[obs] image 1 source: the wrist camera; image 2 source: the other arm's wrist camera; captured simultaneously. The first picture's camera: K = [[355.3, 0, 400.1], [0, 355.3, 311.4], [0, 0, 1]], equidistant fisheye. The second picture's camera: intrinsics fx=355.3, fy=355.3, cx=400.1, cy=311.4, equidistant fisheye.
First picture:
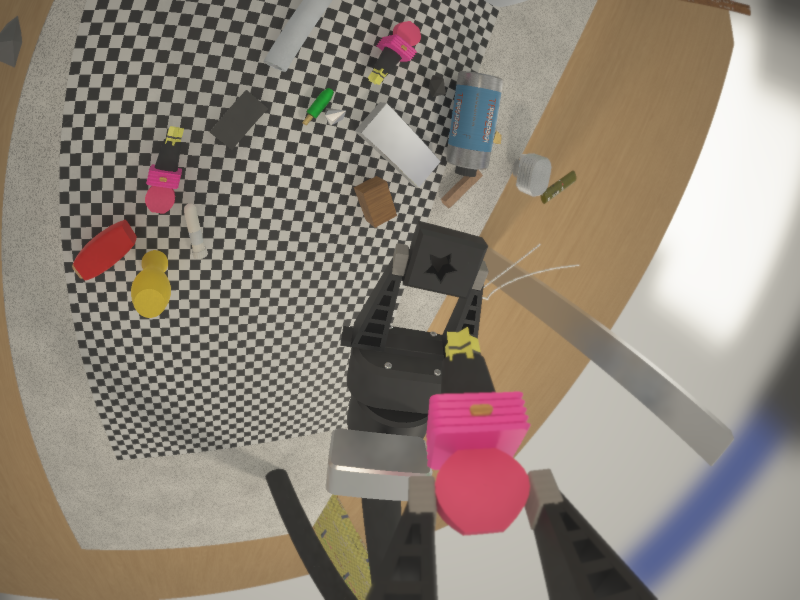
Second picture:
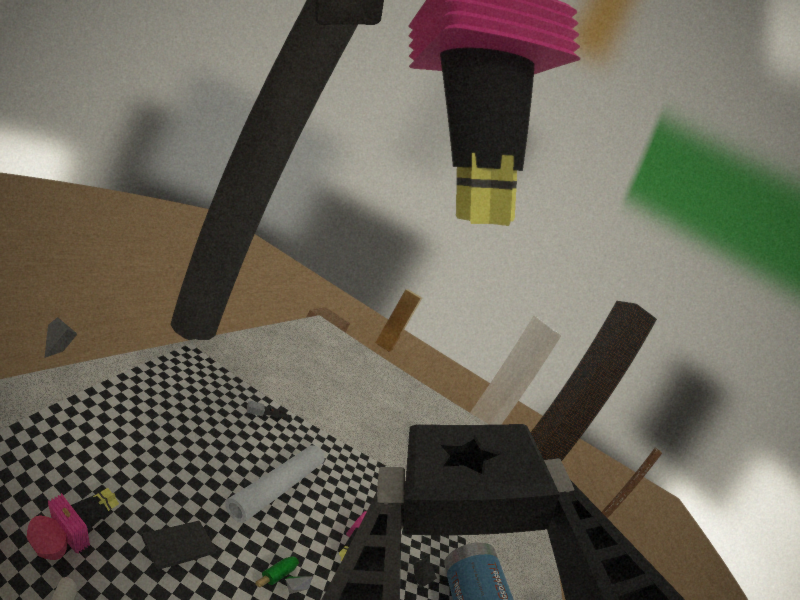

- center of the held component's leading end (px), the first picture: [460, 338]
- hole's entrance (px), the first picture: [440, 267]
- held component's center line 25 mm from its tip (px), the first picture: [467, 388]
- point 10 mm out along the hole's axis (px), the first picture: [443, 275]
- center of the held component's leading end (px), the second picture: [486, 221]
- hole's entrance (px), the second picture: [468, 453]
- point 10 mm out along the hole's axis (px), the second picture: [471, 424]
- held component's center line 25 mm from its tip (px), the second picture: [489, 111]
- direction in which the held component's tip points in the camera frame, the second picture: [0.01, 0.92, 0.39]
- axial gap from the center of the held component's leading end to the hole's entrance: 62.5 mm
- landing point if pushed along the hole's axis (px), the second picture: [469, 458]
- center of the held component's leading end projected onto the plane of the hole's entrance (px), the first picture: [439, 271]
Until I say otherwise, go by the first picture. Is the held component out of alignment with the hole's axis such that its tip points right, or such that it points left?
right
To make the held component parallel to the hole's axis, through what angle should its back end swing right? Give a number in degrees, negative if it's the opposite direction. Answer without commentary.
5.6
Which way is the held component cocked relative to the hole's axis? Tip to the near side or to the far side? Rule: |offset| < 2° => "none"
near side
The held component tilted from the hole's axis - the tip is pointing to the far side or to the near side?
near side
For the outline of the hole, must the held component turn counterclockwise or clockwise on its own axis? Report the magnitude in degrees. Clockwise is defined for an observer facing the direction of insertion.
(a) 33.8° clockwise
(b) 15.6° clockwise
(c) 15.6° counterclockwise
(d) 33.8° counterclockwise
b
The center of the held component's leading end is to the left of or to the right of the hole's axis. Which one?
left
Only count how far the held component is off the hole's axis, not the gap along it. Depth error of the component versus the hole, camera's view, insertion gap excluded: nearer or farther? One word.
farther
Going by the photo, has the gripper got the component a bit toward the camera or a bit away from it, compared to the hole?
A bit away from the camera, 2.1 mm.
